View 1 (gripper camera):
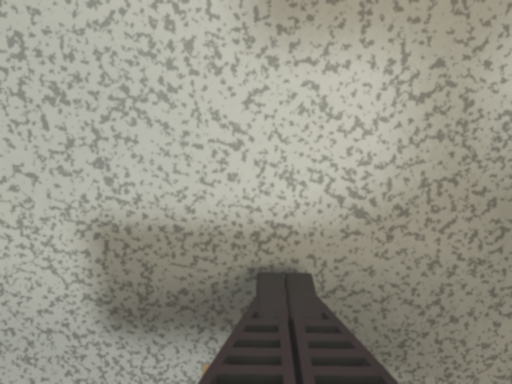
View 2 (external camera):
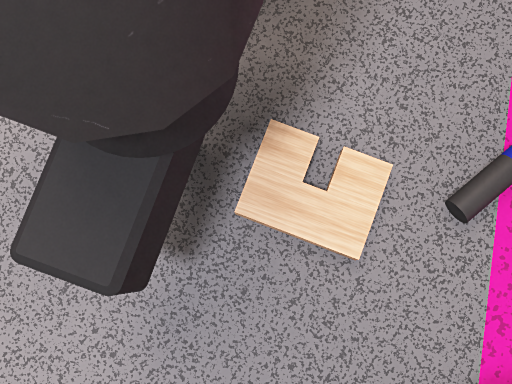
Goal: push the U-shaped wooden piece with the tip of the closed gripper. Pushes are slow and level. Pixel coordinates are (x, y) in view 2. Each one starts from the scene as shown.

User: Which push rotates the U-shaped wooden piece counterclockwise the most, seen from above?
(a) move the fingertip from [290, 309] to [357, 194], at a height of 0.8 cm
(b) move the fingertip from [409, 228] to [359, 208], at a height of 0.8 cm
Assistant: (a)

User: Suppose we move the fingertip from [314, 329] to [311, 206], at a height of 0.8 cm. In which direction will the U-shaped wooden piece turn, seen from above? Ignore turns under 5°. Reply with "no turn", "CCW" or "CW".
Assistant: no turn

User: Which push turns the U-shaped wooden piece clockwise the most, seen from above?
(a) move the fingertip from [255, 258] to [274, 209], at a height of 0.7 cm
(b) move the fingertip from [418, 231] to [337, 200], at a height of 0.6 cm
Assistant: (a)

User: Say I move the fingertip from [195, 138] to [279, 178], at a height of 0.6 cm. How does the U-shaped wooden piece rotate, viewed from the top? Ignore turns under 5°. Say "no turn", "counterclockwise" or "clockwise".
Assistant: no turn

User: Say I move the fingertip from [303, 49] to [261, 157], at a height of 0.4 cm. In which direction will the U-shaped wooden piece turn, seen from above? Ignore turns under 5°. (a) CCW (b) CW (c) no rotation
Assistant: a

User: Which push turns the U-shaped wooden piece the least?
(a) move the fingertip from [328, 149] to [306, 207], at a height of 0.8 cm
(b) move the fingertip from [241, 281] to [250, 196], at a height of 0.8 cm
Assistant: (a)

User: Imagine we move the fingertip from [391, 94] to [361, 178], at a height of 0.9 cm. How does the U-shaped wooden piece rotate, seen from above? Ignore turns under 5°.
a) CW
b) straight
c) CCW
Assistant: a

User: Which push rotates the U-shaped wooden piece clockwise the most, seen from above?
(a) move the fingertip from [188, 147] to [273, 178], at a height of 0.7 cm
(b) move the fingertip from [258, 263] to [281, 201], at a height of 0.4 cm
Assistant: (b)

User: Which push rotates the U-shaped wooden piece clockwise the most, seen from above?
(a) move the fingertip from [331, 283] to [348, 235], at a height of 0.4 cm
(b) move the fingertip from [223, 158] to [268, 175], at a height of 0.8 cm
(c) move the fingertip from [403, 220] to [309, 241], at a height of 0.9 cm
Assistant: (c)
